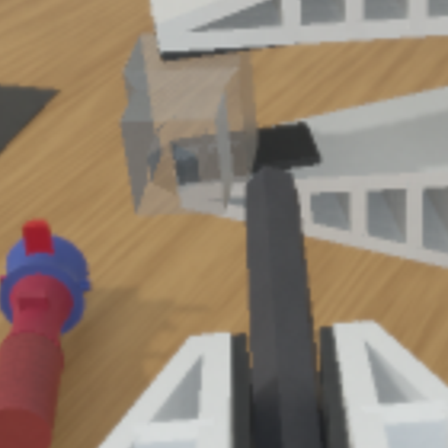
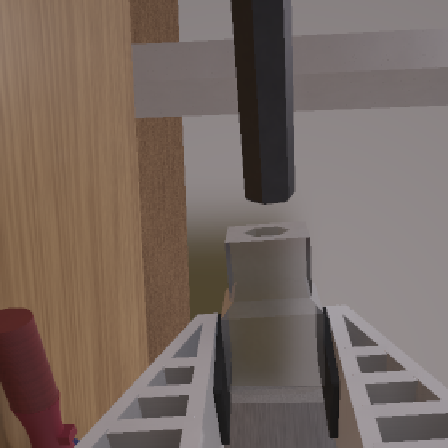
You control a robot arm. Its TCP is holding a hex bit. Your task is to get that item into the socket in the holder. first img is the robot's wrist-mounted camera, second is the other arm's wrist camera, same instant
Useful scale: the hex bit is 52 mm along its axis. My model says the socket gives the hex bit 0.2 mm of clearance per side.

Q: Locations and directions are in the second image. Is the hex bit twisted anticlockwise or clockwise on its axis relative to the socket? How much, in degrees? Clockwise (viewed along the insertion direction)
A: anticlockwise, 12.3 degrees

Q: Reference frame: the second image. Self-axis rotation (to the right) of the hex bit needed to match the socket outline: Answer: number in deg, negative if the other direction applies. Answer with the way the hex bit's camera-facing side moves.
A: -12.3

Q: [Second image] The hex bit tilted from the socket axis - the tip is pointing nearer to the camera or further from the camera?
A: further

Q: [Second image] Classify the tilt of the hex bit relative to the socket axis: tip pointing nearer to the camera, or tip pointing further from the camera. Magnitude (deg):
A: further, 7.8 degrees

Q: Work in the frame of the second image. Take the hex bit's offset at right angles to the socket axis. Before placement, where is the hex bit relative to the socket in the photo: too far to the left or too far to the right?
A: It's too far to the right.

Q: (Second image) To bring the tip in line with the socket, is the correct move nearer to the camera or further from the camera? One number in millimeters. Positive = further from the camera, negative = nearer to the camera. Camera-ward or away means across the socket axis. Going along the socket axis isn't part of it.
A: 12.1
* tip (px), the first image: [271, 189]
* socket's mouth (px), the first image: [173, 169]
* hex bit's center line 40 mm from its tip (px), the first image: [288, 414]
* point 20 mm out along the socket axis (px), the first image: [142, 261]
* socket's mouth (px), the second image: [266, 231]
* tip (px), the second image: [270, 197]
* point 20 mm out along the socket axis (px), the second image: [257, 71]
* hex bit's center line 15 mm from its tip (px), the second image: [263, 51]
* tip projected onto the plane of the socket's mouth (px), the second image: [273, 251]
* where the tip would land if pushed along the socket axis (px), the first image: [277, 161]

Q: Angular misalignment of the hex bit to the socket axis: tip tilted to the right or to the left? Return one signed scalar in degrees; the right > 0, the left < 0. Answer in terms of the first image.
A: -7.1

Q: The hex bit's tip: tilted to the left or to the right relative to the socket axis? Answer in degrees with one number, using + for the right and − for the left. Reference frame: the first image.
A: -7.1
